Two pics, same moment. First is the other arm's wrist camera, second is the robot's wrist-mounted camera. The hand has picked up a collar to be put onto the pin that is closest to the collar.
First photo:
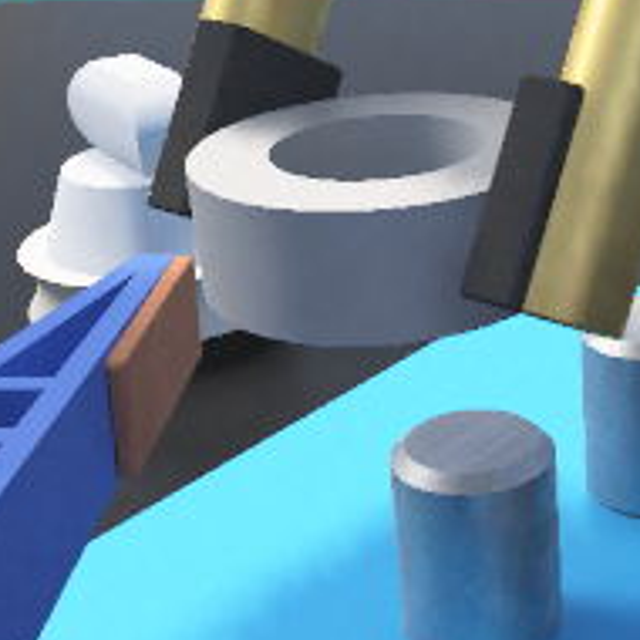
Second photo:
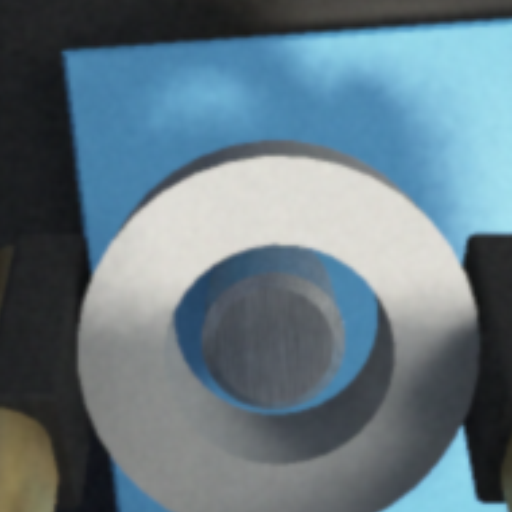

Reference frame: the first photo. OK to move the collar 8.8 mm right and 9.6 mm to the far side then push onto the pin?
Yes. It's already straight, so go ahead.
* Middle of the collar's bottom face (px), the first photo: (389,270)
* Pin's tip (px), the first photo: (471,439)
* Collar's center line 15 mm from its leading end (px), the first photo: (378,151)
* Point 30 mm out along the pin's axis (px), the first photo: (458,228)
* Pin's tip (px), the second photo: (273,346)
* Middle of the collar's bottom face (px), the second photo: (276,318)
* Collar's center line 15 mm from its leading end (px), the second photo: (279,355)
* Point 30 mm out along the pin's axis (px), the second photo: (279,420)
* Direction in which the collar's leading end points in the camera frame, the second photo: [-0.03, -0.25, 0.97]
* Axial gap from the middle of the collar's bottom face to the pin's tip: 28.8 mm
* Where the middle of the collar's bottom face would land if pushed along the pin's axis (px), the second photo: (271,263)
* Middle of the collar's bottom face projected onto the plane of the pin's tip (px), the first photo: (406,480)
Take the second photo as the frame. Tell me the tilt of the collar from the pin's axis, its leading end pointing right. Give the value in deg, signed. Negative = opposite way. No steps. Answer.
0
